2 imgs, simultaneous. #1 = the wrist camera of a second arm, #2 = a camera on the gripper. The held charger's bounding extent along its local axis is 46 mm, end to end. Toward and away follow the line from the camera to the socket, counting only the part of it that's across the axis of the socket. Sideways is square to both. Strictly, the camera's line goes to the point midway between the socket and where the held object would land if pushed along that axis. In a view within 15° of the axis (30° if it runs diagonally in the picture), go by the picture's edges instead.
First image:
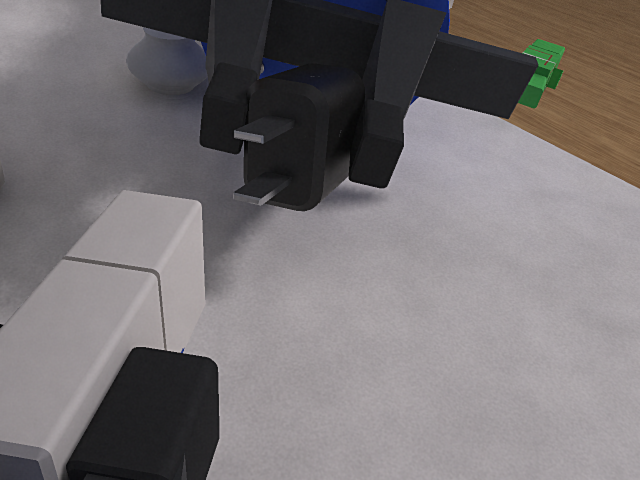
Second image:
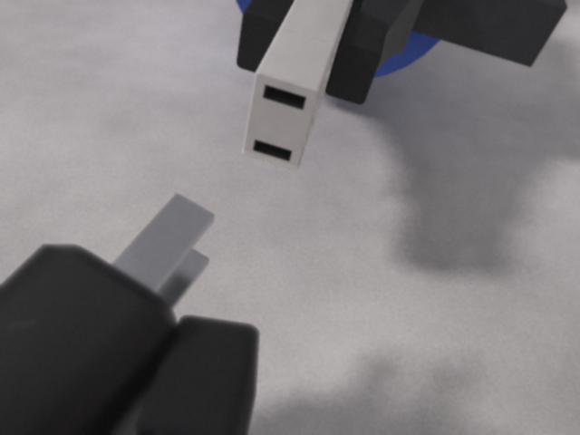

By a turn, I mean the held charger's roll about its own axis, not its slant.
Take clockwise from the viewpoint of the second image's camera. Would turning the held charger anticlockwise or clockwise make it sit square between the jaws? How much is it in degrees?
10 degrees anticlockwise

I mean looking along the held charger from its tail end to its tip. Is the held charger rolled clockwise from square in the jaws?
Yes

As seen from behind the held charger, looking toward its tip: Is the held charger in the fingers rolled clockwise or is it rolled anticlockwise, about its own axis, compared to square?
Clockwise

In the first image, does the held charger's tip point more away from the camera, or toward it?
Toward
